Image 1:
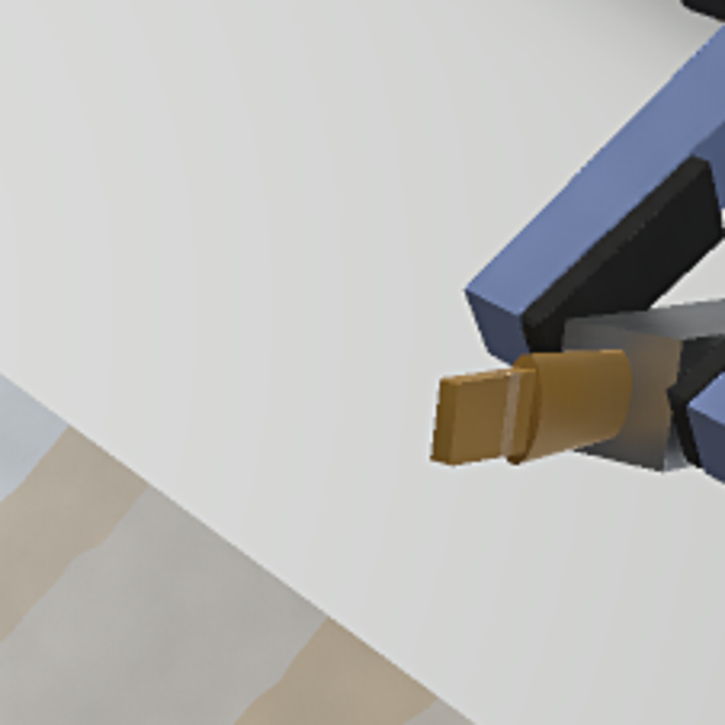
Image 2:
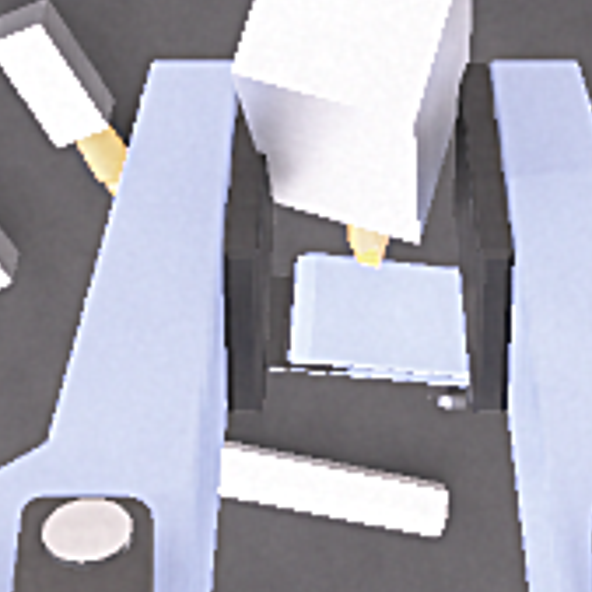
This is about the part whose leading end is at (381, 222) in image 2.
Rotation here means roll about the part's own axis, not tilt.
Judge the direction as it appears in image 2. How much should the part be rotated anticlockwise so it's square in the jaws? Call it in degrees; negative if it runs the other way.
17
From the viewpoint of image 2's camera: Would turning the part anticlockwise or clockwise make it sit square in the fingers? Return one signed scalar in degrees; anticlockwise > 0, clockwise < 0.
17
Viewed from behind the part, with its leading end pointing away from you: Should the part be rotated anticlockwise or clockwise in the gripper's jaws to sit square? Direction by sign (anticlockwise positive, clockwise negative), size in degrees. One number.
17
